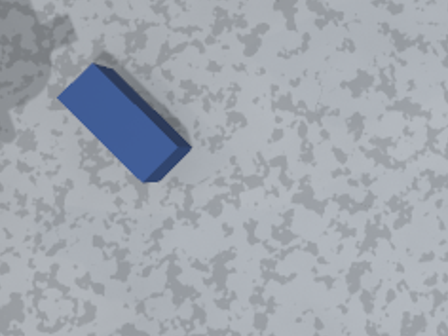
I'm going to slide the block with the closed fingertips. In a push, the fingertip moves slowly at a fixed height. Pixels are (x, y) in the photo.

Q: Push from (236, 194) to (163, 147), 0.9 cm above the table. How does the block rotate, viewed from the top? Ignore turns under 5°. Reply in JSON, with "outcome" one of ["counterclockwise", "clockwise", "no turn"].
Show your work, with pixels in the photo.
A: In the photo, it goes mostly left.
The center of mass is at (126, 123).
The push's line passes through the center of mass.
Pushing left, through the center of mass, slides it with almost no turn.
Answer: {"outcome": "no turn"}
